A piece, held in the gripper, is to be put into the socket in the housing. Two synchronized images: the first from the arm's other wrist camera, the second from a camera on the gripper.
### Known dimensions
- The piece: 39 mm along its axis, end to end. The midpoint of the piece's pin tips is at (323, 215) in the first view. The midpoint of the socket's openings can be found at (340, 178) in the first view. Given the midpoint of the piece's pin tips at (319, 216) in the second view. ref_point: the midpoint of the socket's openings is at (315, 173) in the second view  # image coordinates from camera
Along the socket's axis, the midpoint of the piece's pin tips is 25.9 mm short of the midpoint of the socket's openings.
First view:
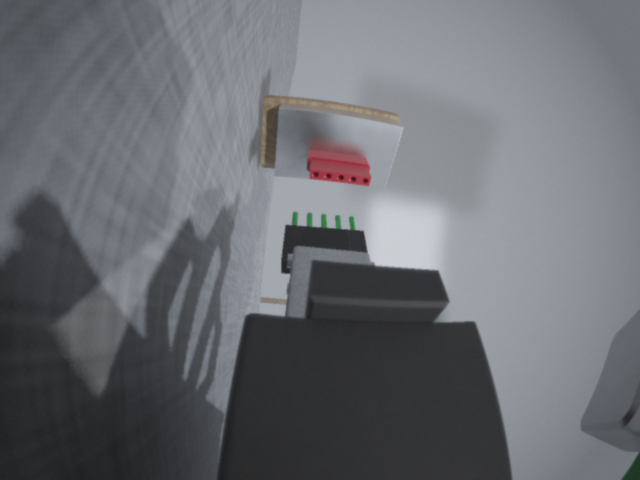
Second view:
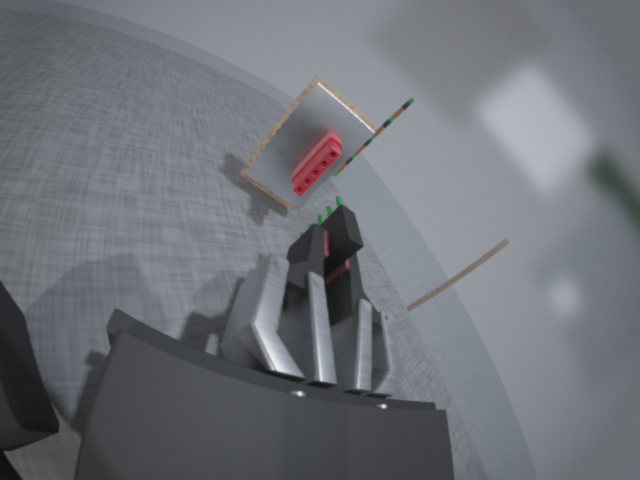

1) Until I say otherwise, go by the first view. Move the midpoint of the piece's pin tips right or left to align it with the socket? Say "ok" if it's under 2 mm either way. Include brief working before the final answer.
Leading end at (323, 215), socket at (340, 178)
Gap along the axis ≈ 25.9 mm
Pushed straight in, it lands at (322, 191)
Its miss has a component of 20.2 px left
Scale that way ≈ 1.57 px/mm
Offset = 20.2 / 1.57 = 12.9 mm
Answer: Right
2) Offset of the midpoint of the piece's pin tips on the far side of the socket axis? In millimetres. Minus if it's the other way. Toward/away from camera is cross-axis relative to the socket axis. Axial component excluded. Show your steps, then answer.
The first view: leading end at (323, 215), socket at (340, 178)
The second view: leading end at (319, 216), socket at (315, 173)
Let g be the gap along the axis, d the offset away from the first view's camera, and s the offset to the right in the first view
s ≈ -12.9 mm
In the first view it looks 19.0 mm out along the axis: 0.48 g + 0.87 d + 0.07 s = 19.0
In the second view it looks 2.6 mm across the axis (right is positive): 0.91 d + 0.41 s = 2.6
Solving: g = 25.8 mm, d = 8.7 mm
Answer: 8.7
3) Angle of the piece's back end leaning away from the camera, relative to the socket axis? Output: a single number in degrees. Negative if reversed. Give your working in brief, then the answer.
If it were straight, the piece would be seen about 37° from end-on
It's seen about 41° from end-on
Its back end leans 41 - 37 = 4° away from the camera, so its leading end points towards the camera
Answer: 4
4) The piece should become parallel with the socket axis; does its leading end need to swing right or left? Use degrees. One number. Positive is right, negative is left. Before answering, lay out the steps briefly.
Leading end at (323, 215)
10 mm back along its center line: (324, 227)
If it were straight, that would be at (324, 226)
The difference has a component of 0.5 px left
At about 1.86 px/mm, that's 0.5 / 1.86 = 0.3 mm
Its back end leans asin(0.3 / 10) = 2° that way, so its leading end points right
Answer: -2
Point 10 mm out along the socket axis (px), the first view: (342, 185)
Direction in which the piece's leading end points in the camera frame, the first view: [-0.01, -0.73, 0.69]
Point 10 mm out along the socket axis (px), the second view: (315, 180)
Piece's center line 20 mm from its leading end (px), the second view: (322, 240)
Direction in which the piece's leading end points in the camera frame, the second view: [-0.07, -0.68, 0.73]
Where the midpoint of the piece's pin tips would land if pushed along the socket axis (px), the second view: (319, 194)
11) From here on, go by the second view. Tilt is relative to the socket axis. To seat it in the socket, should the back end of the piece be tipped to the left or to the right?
left
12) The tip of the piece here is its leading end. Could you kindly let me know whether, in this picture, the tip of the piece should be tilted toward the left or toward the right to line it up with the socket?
The tip should be tilted toward the right.
